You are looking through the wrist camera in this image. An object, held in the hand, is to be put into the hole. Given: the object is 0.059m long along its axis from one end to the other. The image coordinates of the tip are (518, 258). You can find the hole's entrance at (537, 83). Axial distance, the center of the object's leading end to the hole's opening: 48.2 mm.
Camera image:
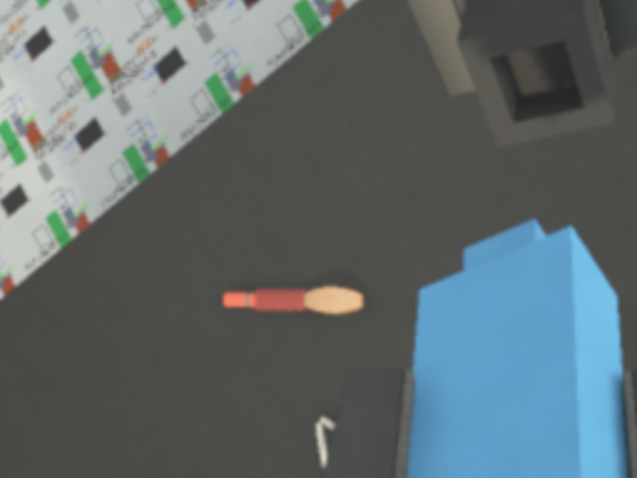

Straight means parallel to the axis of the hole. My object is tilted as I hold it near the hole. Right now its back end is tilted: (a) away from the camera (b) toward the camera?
b
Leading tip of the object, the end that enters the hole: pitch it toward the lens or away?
Toward the lens
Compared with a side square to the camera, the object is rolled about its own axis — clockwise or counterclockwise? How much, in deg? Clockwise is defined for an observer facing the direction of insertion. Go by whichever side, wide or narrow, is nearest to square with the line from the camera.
counterclockwise, 29°
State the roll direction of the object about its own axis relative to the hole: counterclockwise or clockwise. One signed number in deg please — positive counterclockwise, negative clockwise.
11
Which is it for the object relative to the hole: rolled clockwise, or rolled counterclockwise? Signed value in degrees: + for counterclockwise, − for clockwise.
11
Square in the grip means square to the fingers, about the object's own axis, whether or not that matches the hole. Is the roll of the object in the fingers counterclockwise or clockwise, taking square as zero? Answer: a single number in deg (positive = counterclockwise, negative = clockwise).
29
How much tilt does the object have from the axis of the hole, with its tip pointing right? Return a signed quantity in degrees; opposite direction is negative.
-5
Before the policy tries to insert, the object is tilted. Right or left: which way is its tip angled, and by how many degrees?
Left, 5 degrees
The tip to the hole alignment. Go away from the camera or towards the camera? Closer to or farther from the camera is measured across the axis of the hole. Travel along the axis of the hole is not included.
towards
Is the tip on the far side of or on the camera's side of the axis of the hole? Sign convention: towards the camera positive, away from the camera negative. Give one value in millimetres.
-2.2
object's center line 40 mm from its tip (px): (517, 443)
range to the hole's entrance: 19.8 cm
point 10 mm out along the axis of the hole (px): (533, 113)
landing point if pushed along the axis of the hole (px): (539, 93)
